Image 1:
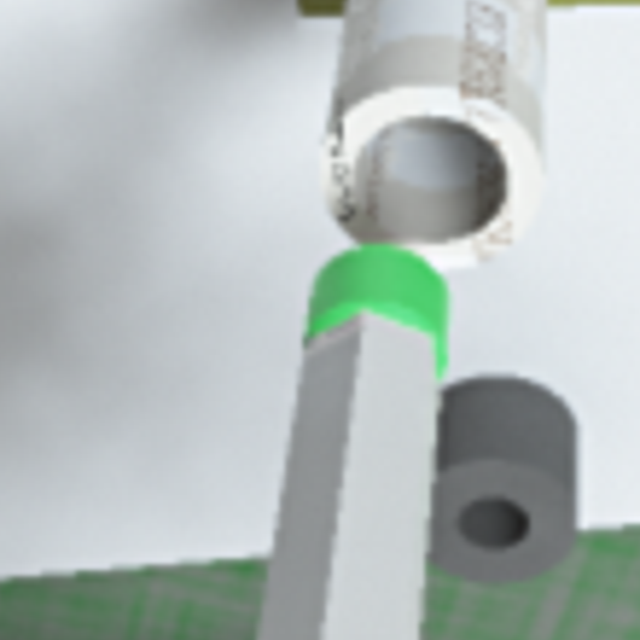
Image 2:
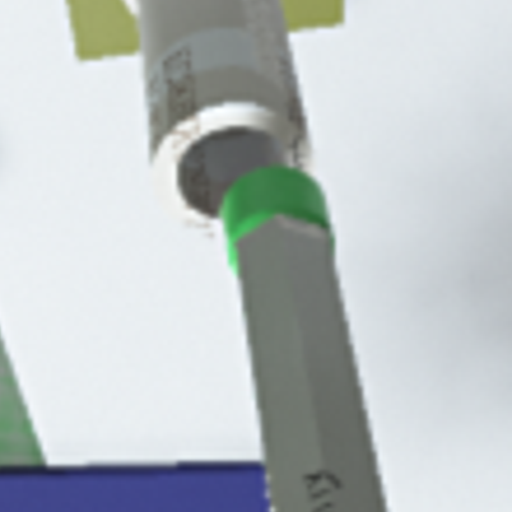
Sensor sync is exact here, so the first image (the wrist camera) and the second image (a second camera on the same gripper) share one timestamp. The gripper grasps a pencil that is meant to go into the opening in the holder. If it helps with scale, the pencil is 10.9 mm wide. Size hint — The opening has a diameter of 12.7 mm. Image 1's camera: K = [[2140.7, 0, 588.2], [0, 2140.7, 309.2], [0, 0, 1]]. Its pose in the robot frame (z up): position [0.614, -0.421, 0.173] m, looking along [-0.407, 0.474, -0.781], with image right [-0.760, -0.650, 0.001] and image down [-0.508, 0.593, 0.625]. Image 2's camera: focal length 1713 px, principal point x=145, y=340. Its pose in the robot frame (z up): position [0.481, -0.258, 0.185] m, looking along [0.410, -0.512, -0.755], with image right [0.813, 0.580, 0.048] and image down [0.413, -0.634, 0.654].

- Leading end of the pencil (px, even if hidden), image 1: x=382, y=292
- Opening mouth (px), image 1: x=431, y=180
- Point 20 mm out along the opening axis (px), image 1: x=415, y=338
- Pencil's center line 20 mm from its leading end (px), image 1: x=360, y=467
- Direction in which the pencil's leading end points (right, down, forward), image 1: [0.00, -0.62, 0.78]
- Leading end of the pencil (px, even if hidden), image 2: x=273, y=203
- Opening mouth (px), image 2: x=233, y=174
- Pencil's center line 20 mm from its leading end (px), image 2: x=295, y=328
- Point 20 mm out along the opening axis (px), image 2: x=251, y=289
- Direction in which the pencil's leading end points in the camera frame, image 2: [-0.05, -0.65, 0.76]
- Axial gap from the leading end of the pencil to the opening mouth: 10.4 mm
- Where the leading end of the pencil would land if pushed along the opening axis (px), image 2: x=263, y=146
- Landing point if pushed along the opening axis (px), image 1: x=391, y=213
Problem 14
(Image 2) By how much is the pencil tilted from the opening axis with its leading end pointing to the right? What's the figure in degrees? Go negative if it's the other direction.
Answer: 0
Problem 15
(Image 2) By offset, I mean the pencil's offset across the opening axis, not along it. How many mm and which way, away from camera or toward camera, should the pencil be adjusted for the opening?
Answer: 3.0 mm away from the camera.
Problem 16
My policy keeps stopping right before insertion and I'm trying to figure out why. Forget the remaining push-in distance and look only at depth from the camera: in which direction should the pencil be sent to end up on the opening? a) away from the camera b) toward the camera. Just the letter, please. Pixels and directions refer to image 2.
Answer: a
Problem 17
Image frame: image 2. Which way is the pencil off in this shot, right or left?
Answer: It's off to the right.
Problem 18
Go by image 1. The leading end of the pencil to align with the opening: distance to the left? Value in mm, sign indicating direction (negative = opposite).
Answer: -2.9
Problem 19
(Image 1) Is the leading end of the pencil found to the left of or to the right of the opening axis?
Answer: Left
